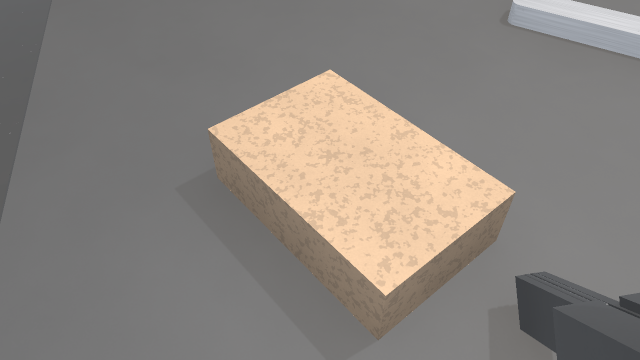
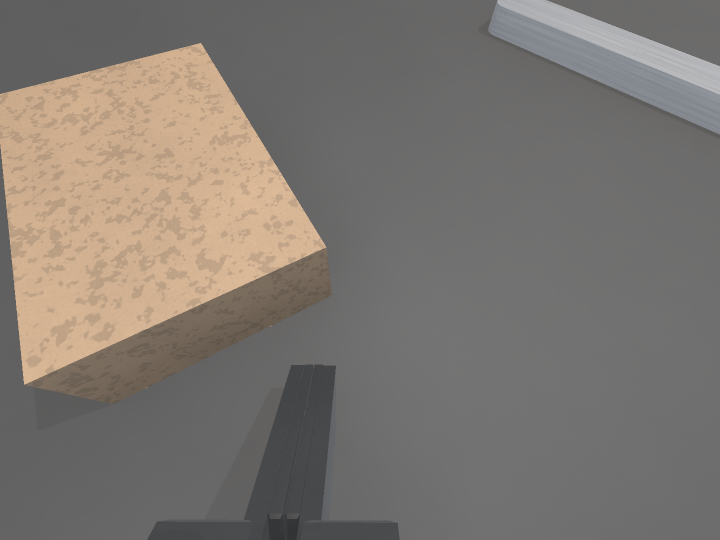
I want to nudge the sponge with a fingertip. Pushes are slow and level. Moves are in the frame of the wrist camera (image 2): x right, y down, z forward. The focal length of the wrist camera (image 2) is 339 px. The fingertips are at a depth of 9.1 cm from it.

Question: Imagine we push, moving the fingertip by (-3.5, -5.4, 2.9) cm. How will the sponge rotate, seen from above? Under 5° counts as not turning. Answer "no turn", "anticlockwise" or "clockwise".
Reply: anticlockwise

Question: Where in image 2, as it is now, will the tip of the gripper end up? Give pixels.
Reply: (226, 213)

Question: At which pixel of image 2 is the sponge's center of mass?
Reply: (164, 195)

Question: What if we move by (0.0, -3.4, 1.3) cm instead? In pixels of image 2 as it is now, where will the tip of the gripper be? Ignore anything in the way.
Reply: (320, 268)

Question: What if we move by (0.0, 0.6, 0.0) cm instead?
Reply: (315, 417)

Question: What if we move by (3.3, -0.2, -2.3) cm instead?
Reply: (463, 426)

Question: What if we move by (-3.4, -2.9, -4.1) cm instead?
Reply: (51, 300)
